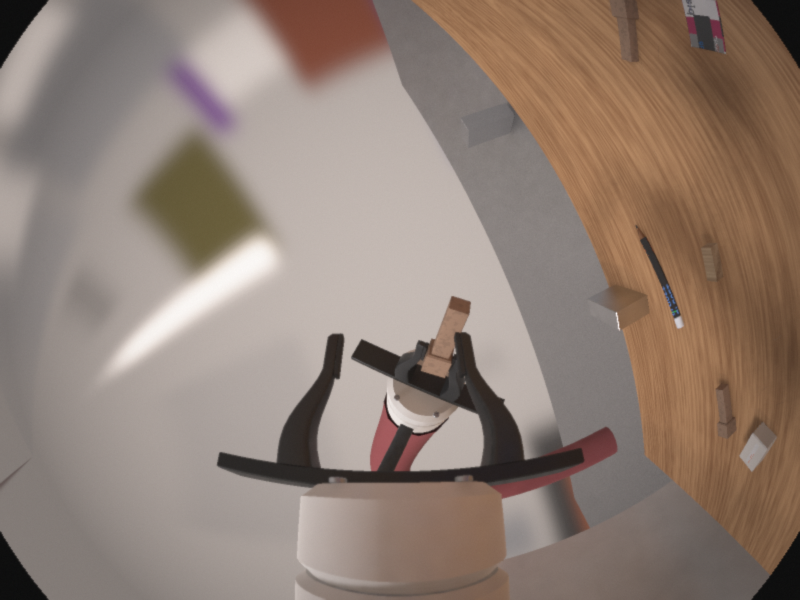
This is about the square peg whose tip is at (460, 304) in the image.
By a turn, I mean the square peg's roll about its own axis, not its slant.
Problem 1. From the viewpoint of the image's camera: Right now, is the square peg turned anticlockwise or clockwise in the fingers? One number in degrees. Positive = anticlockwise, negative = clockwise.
8
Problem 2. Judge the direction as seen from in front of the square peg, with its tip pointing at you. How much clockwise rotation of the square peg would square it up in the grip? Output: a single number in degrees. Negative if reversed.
8
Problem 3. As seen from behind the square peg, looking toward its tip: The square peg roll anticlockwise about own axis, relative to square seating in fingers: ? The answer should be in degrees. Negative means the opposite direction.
-8
